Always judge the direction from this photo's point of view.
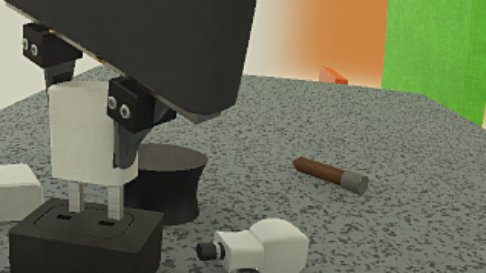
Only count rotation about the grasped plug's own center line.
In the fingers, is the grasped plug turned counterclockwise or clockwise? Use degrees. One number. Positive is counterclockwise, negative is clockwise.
21
